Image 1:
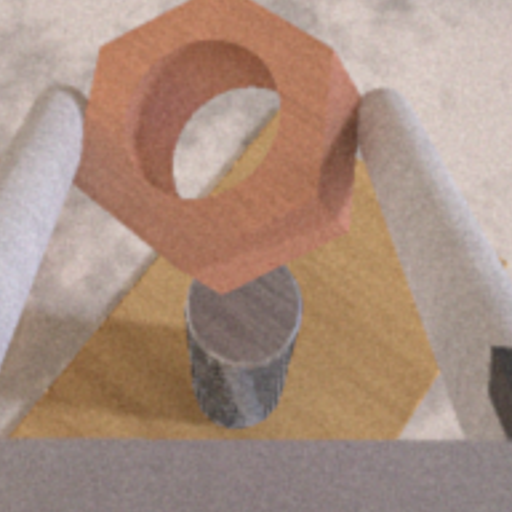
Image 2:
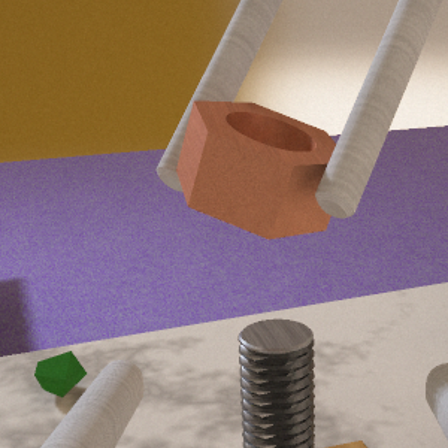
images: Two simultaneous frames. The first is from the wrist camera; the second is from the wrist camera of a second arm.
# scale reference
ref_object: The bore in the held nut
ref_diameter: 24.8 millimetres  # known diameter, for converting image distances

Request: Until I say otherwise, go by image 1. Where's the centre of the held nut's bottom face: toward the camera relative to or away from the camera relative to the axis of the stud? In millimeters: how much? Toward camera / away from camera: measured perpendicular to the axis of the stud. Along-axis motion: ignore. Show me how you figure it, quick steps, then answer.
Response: Image 1: leading end at [242, 157], stud at [243, 305]
Image 2: leading end at [250, 201], stud at [276, 333]
Let g be the gap along the axis, d the offset away from image 1's camera, and s the offset to the right in image 1
s ≈ -2.0 mm
In image 1 it looks 23.2 mm out along the axis: 0.26 g + 0.97 d + 0.02 s = 23.2
In image 2 it looks 36.2 mm out along the axis: 0.91 g - 0.32 d + 0.27 s = 36.2
Solving: g = 44.6 mm, d = 12.0 mm
Answer: Away, 12.0 mm
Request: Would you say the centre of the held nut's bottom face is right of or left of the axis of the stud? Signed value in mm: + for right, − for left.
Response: -2.0
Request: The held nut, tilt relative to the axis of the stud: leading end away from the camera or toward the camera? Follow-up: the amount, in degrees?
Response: Away, 6°
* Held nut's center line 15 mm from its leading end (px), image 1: [212, 128]
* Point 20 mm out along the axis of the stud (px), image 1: [246, 275]
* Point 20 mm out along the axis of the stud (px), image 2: [274, 272]
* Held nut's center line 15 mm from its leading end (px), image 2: [265, 150]
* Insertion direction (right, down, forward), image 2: [0.01, 0.93, 0.38]
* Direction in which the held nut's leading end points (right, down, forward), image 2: [-0.31, 0.83, 0.47]
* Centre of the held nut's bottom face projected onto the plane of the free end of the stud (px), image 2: [255, 348]
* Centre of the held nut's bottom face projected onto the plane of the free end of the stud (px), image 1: [238, 244]
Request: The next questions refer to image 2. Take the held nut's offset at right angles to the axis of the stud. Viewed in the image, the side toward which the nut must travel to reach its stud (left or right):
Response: Right
